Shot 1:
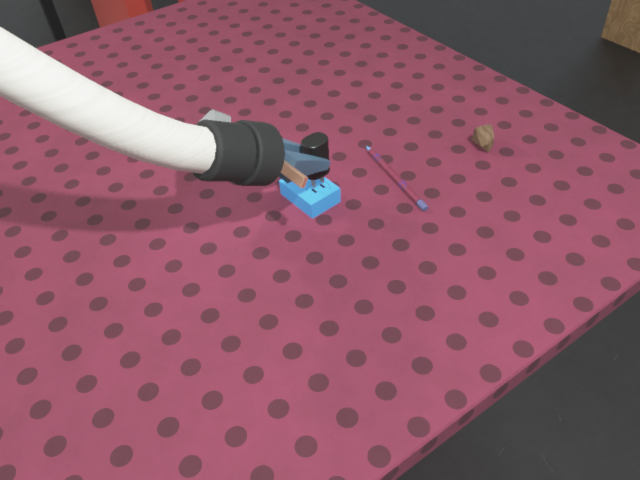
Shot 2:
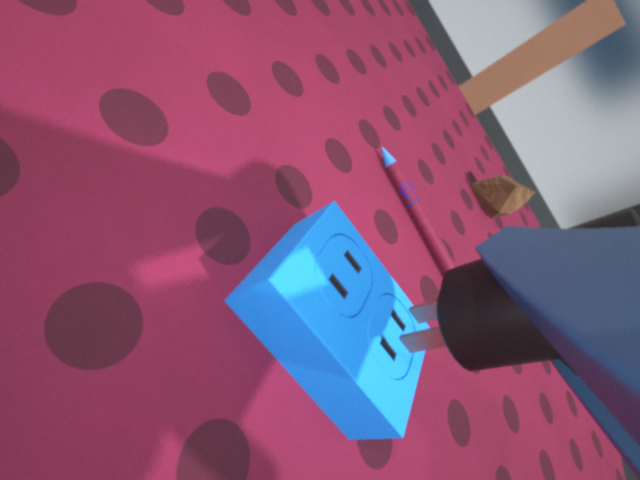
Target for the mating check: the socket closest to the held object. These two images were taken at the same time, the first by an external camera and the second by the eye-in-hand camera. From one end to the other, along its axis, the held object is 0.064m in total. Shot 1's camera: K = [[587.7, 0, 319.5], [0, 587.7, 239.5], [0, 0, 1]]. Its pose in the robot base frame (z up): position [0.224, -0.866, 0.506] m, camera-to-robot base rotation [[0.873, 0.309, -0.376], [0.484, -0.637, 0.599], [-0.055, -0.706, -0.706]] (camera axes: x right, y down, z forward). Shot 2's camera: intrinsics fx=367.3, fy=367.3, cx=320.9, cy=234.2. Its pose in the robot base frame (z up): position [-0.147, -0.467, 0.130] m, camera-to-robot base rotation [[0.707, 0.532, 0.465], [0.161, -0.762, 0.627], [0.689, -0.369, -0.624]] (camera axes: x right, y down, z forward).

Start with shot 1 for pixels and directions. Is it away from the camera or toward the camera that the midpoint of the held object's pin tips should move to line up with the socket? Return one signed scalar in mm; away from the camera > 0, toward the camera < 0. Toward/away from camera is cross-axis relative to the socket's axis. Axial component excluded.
-0.3
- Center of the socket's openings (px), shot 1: (318, 188)
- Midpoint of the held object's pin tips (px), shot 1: (317, 184)
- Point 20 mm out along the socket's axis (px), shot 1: (317, 175)
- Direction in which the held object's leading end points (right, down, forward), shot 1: [0.05, 0.70, 0.71]
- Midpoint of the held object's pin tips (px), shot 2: (408, 329)
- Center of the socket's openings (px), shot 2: (393, 334)
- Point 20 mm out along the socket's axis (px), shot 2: (448, 320)
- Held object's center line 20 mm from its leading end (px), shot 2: (468, 315)
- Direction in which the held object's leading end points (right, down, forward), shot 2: [-0.69, 0.36, 0.63]
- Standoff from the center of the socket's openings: 6.2 mm
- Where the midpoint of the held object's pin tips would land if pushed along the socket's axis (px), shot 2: (392, 333)
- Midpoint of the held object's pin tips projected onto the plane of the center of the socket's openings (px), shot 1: (318, 188)
